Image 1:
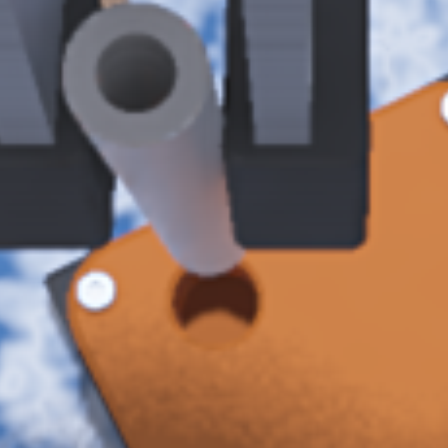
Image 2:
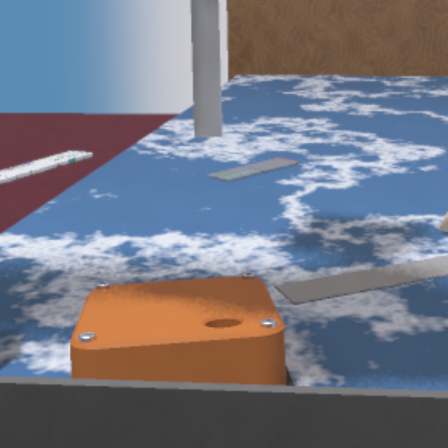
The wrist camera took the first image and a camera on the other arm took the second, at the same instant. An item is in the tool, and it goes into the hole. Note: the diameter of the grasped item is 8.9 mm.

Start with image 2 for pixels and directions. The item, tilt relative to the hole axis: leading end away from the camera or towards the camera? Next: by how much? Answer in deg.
towards, 1 degree
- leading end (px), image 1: [208, 231]
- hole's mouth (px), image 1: [215, 300]
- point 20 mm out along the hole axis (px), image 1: [205, 284]
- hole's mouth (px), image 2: [223, 321]
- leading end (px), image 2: [208, 136]
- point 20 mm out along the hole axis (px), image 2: [221, 258]
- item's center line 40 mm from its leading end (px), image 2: [204, 11]
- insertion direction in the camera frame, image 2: [0.03, 1.00, -0.01]
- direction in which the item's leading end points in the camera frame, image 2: [0.03, 1.00, -0.04]
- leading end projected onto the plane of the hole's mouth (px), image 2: [213, 321]
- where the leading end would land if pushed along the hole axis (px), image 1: [235, 292]

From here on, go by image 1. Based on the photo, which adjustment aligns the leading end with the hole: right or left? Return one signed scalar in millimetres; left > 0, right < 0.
3

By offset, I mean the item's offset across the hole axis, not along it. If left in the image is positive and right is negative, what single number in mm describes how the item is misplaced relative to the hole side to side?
-3 mm
